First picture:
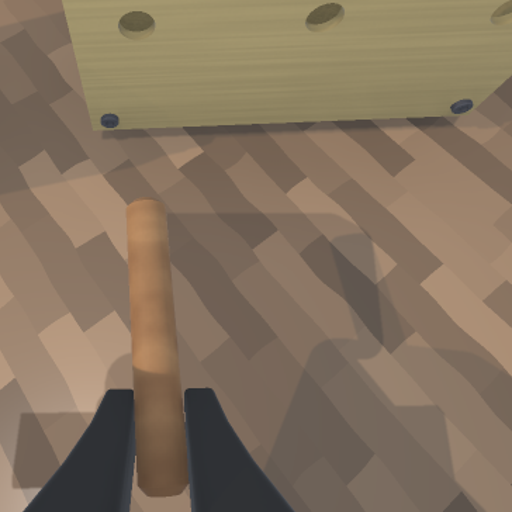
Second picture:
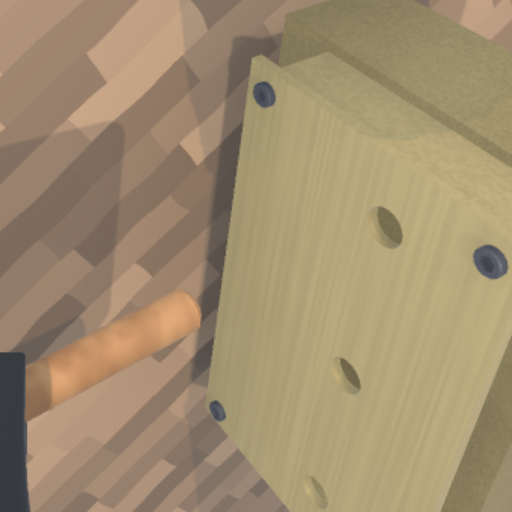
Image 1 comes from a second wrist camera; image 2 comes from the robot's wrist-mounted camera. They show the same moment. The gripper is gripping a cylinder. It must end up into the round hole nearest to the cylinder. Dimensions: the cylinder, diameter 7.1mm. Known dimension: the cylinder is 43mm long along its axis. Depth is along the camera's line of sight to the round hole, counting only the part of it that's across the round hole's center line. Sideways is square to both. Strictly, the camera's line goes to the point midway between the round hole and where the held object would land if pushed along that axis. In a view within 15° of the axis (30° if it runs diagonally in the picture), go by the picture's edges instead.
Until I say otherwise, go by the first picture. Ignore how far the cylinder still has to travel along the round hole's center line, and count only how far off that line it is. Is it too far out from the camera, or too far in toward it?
Too far out from the camera, 2 mm.
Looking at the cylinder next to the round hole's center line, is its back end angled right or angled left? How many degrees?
Right, 1°
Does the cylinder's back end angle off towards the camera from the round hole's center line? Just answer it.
Yes
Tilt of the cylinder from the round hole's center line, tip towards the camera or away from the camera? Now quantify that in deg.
Away, 2°
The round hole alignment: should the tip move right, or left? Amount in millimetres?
0 mm
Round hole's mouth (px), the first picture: [136, 26]
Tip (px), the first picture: [145, 202]
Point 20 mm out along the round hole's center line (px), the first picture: [139, 102]
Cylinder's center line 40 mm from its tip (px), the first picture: [162, 463]
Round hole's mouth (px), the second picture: [384, 227]
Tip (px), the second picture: [192, 306]
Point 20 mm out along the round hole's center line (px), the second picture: [298, 267]
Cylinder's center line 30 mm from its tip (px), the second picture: [31, 390]
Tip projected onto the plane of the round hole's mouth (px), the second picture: [375, 222]
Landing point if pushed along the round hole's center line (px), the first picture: [139, 33]
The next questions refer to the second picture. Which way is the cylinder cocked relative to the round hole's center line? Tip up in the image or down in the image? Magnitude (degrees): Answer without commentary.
Up, 3°
